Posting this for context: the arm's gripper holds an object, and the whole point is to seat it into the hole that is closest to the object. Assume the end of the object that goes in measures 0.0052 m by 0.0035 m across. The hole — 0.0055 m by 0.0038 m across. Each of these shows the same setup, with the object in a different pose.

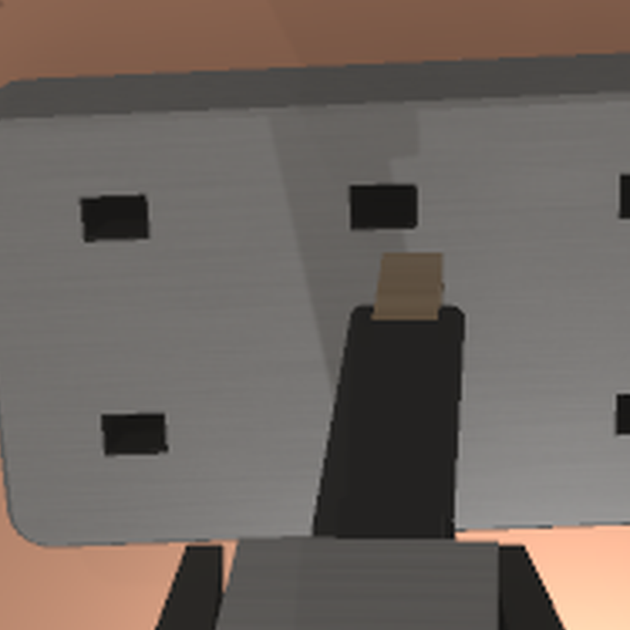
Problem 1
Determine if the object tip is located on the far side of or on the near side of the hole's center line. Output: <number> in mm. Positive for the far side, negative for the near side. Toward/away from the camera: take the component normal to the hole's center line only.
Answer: 3.2

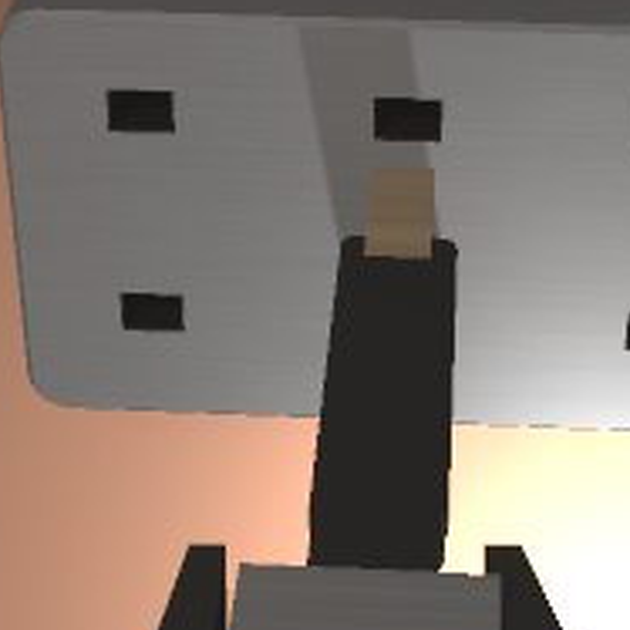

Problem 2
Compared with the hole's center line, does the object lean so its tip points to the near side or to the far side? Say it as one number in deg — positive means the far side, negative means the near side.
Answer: 0

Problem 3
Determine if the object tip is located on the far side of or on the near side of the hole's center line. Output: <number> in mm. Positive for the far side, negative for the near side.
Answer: 0.1

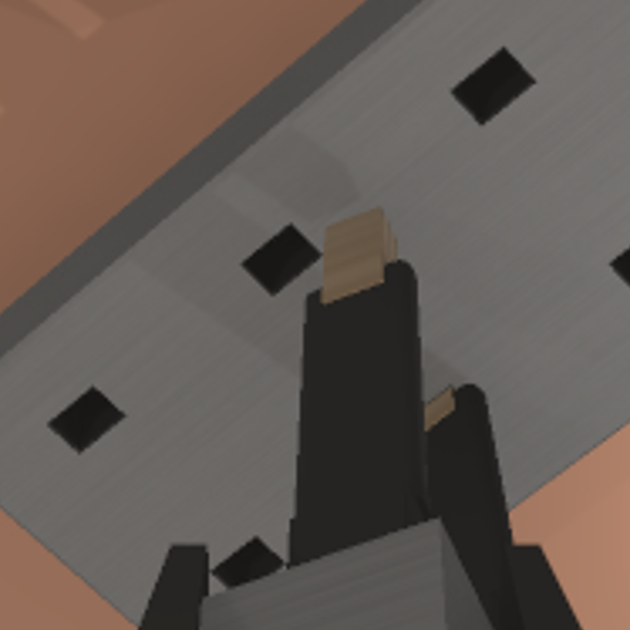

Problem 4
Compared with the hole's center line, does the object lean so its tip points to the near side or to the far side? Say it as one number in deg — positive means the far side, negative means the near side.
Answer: -2

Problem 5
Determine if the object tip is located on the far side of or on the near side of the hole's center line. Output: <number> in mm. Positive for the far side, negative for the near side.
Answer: -3.6

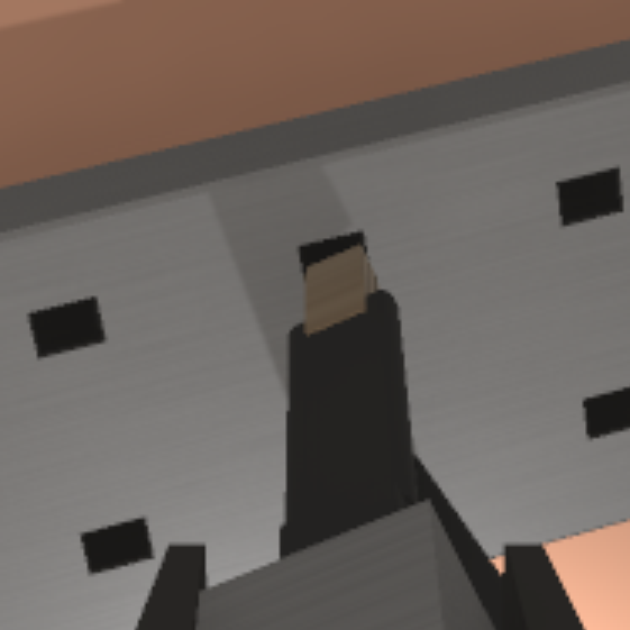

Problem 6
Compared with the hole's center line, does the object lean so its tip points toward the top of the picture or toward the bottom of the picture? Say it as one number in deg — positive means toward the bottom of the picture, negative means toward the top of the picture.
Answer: -3

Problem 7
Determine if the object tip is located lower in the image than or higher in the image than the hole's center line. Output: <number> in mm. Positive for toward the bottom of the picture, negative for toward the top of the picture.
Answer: 0.1

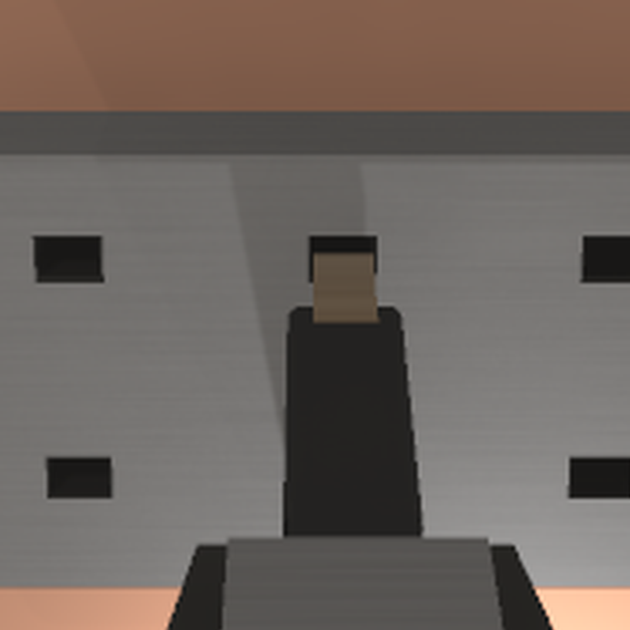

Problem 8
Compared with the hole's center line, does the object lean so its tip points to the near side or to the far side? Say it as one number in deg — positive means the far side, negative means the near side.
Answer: 0

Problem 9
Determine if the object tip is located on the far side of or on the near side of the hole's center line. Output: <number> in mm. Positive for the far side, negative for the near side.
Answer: 0.0

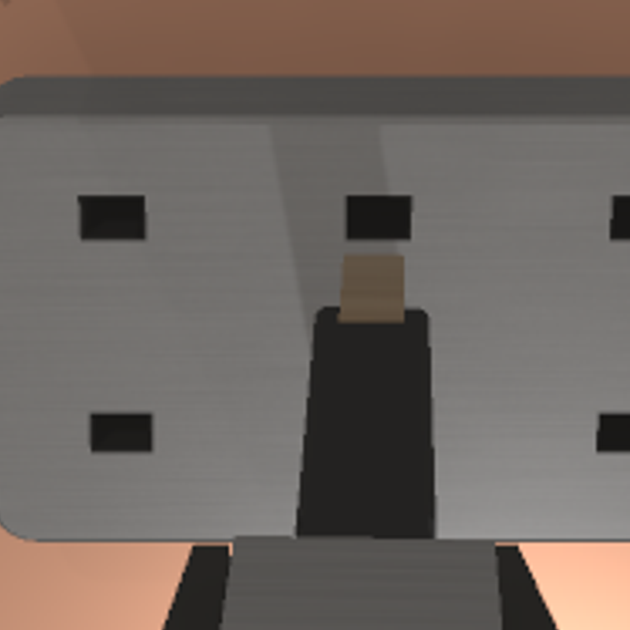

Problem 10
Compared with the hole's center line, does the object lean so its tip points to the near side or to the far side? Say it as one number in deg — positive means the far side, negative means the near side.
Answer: 0

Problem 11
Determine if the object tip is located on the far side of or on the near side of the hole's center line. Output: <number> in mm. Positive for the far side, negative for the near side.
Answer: 1.3

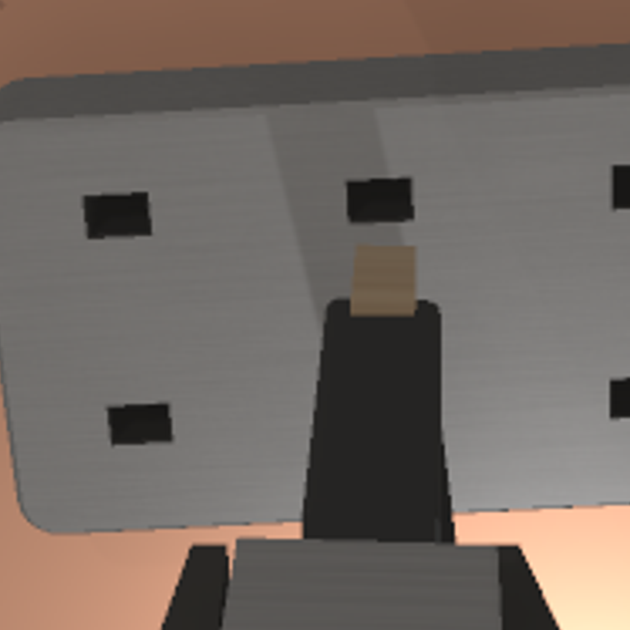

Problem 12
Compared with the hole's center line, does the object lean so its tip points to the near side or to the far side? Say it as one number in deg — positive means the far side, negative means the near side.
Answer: 1

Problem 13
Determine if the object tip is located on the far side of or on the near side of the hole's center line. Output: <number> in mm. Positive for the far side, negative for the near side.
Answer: 1.1

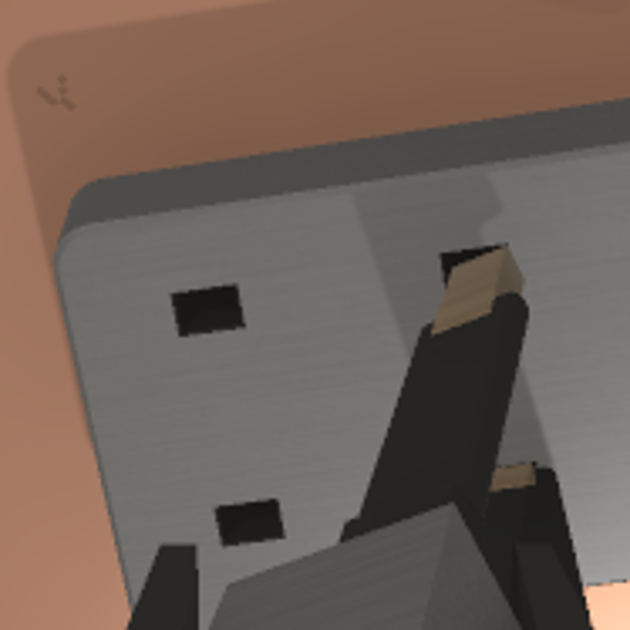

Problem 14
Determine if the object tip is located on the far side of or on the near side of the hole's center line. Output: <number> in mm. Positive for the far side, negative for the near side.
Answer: -1.1
